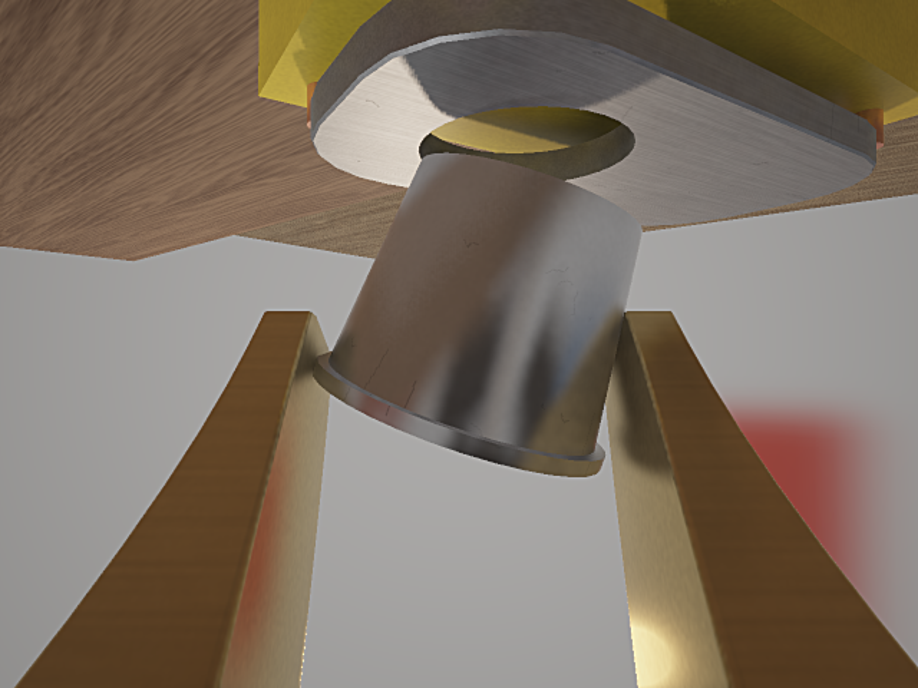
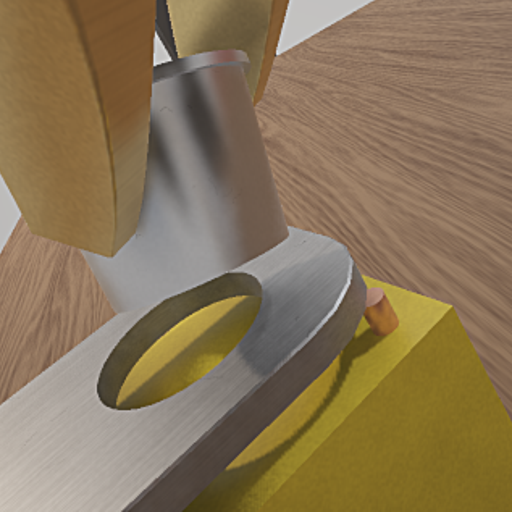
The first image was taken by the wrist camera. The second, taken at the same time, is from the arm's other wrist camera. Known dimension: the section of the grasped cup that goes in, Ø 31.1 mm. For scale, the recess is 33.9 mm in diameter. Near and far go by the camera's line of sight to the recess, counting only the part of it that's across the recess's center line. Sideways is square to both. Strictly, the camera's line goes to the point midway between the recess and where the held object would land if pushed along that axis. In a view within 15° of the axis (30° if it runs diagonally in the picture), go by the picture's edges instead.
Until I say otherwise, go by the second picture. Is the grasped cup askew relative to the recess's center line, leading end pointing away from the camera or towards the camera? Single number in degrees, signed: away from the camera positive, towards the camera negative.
-16.0
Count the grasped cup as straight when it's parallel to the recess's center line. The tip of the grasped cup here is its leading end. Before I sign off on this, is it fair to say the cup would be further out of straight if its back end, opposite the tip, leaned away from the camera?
Yes
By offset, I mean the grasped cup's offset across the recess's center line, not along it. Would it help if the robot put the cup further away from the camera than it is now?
Yes
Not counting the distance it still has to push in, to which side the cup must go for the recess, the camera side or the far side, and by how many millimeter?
To the far side, 9 mm.
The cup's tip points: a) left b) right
a
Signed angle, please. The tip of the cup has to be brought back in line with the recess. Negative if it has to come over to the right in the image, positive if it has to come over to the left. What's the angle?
-10.6°
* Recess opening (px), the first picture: [524, 153]
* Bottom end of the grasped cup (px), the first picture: [529, 201]
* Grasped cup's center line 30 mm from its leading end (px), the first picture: [459, 406]
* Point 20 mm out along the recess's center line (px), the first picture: [524, 277]
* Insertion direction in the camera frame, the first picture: [0.00, -1.00, 0.01]
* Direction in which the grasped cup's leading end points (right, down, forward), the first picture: [0.32, -0.95, -0.07]
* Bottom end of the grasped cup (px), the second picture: [203, 270]
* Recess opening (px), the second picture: [180, 333]
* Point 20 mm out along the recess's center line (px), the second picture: [121, 245]
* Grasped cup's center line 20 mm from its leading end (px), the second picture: [159, 159]
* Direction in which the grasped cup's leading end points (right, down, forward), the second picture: [0.39, 0.92, -0.06]
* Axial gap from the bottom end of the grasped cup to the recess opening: 11 mm
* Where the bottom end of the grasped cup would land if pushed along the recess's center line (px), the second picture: [236, 321]
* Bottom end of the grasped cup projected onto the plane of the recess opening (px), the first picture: [529, 120]
